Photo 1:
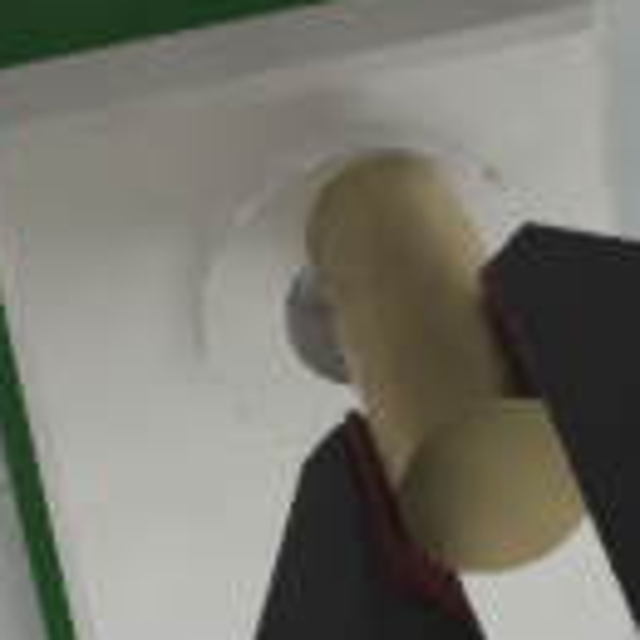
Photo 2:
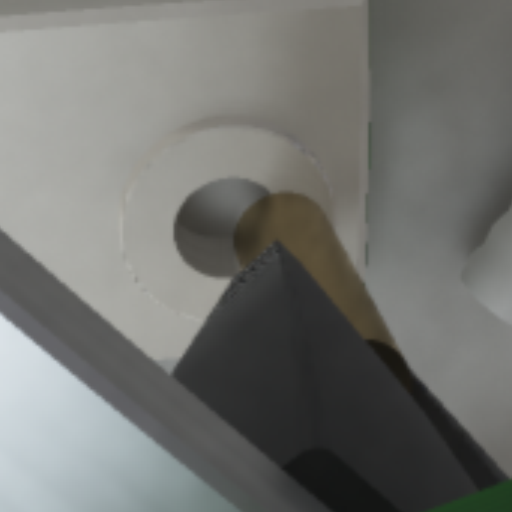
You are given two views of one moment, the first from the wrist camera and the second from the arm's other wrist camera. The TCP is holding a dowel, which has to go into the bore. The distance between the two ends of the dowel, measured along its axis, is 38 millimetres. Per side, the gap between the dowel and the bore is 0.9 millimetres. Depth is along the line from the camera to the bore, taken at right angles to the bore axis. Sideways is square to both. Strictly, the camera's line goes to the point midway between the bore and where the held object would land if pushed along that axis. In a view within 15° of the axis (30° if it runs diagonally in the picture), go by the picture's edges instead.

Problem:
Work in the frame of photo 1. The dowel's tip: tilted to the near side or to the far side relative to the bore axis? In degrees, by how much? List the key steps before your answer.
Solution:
If it were straight, the dowel would be seen about 29° from end-on
It's seen about 27° from end-on
Its tail end leans 29 - 27 = 2° to the near side, so its tip points to the far side
Answer: Far side, 2°
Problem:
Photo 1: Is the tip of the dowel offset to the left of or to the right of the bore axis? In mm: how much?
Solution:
Right, 3.6 mm
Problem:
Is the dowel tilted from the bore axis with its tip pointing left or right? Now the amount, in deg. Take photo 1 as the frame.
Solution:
Right, 2°
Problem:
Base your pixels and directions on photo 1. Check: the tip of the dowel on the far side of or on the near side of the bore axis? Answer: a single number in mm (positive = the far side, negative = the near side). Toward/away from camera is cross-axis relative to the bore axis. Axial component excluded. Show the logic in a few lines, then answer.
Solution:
Photo 1: tip at (385, 230), bore at (373, 307)
Photo 2: tip at (282, 237), bore at (229, 229)
Let g be the gap along the axis, d the offset away from photo 1's camera, and s the offset to the right in photo 1
s ≈ 3.6 mm
In photo 1 it looks -5.0 mm out along the axis: 0.51 g + 0.86 d - 0.02 s = -5.0
In photo 2 it looks 6.2 mm across the axis (right is positive): -1.0 d + 0.08 s = 6.2
Solving: g = 0.3 mm, d = -5.9 mm
Answer: -5.9
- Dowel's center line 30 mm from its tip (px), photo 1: (469, 420)
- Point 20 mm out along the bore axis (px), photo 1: (436, 434)
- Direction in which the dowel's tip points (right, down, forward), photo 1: [0.01, -0.33, 0.95]
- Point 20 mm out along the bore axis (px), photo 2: (252, 307)
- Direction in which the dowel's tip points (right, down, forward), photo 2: [0.01, -0.33, 0.95]
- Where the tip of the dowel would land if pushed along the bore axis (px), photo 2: (281, 236)
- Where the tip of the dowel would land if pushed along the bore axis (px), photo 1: (384, 228)
